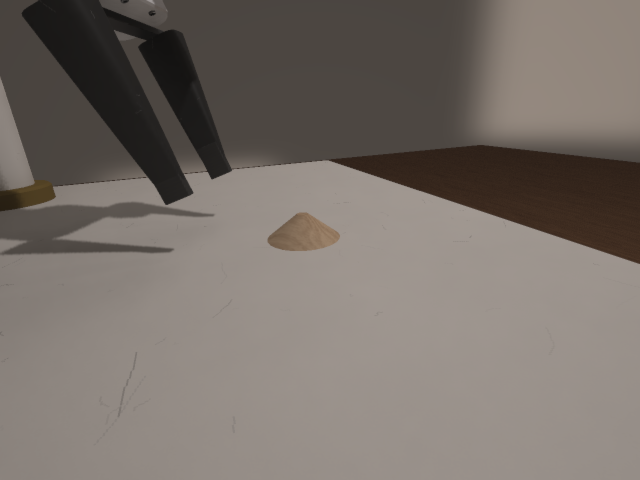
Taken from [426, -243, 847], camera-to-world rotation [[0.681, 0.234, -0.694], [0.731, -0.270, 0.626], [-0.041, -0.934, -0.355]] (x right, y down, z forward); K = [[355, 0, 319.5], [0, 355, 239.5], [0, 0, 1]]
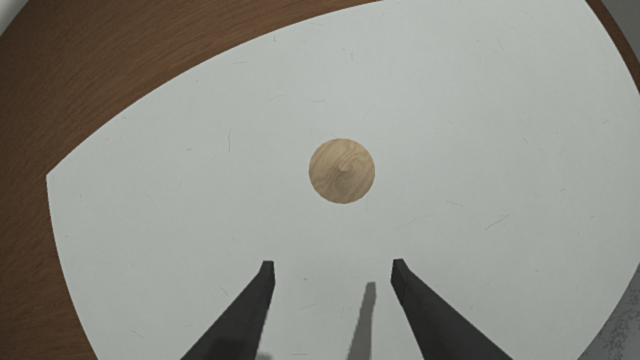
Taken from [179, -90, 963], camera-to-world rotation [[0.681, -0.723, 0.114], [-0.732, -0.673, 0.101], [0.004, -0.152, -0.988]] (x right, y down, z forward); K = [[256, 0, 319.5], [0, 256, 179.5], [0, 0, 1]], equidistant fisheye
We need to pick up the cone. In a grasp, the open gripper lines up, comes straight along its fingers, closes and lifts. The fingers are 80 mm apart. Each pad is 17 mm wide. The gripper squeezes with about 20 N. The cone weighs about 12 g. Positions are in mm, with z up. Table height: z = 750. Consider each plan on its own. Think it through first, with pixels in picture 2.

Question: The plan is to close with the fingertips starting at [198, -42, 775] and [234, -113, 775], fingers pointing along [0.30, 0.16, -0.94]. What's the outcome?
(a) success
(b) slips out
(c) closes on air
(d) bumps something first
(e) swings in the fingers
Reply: Open fingertips: [289, 157] and [391, 185]
Their height above the table: 25 mm
Way in: clear.
Between the pads: nothing. They close 6 mm short of it.
Answer: c

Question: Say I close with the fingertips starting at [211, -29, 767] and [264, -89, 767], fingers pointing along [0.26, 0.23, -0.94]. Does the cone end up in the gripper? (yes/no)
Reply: Open fingertips: [291, 137] and [388, 140]
Their height above the table: 17 mm
Way in: clear.
Between the pads: nothing. They close 3 mm to the side of it.
Answer: no
